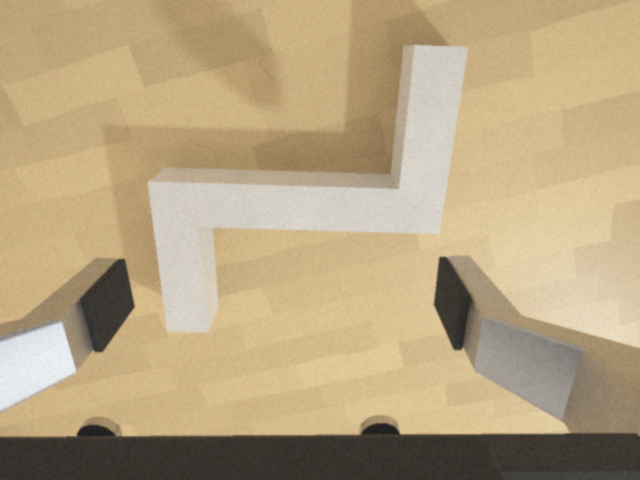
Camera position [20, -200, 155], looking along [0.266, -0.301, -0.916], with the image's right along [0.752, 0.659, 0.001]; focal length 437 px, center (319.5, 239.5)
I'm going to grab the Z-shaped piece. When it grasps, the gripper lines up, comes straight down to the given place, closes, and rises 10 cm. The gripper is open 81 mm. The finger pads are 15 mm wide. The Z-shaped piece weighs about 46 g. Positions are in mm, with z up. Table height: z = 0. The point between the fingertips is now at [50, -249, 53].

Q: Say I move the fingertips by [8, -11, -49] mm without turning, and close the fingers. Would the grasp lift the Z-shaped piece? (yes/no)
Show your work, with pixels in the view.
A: Open fingertips: [185, 250] and [397, 249]
Their height above the table: 4 mm
Way in: a finger hits the Z-shaped piece at [172, 284].
Answer: no
